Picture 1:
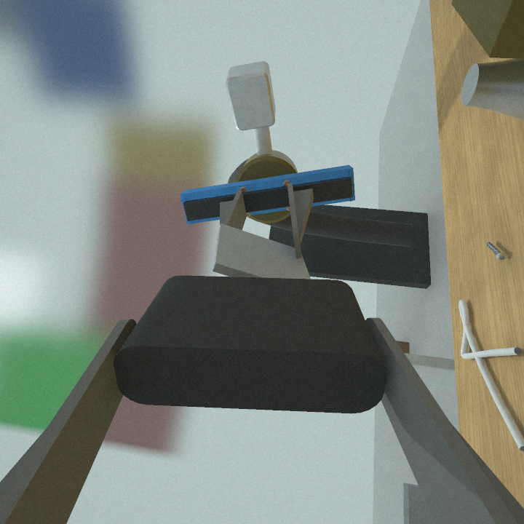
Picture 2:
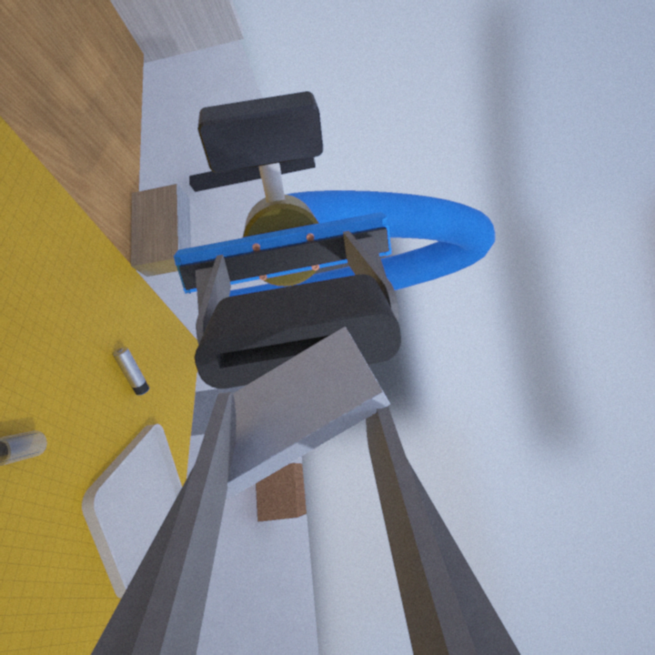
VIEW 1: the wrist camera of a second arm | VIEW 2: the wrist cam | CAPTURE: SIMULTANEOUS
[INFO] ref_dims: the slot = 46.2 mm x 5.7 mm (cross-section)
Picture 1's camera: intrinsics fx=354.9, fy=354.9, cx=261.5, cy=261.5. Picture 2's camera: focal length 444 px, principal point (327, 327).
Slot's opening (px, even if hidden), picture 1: (271, 296)
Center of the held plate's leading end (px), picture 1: (265, 283)
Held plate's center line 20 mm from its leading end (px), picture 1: (262, 261)
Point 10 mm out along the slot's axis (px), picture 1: (271, 285)
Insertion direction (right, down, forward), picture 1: [-0.04, 0.39, -0.92]
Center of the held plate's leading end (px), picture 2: (289, 366)
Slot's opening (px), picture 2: (282, 350)
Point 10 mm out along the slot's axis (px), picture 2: (281, 364)
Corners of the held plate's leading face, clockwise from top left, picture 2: (227, 396), (345, 326), (351, 336), (234, 405)
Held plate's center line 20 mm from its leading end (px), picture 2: (294, 395)
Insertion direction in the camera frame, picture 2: [-0.06, -0.40, 0.91]
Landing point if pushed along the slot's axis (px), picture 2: (289, 349)
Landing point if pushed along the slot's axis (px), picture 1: (264, 297)

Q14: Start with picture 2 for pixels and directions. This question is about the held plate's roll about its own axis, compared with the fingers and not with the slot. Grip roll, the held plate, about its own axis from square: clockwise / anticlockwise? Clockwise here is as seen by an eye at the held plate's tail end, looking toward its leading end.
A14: Anticlockwise

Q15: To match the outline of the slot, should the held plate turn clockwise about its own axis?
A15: Yes

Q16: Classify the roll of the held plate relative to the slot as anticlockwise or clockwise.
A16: Anticlockwise

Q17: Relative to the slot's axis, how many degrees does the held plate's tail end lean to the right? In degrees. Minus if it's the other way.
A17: 5

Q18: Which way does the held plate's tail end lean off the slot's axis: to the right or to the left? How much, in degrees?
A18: Right, 5°

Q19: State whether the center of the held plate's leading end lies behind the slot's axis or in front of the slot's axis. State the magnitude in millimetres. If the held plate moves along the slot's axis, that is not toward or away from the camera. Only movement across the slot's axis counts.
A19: In front, 0.5 mm

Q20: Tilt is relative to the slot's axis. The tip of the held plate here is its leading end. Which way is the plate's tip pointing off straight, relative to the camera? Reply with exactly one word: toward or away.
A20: away

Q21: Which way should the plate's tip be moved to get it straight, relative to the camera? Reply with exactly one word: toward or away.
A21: toward

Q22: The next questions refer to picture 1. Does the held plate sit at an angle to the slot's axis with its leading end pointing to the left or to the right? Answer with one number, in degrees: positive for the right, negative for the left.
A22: 6

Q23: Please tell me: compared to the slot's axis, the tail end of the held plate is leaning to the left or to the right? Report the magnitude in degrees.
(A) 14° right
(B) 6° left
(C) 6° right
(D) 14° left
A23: B
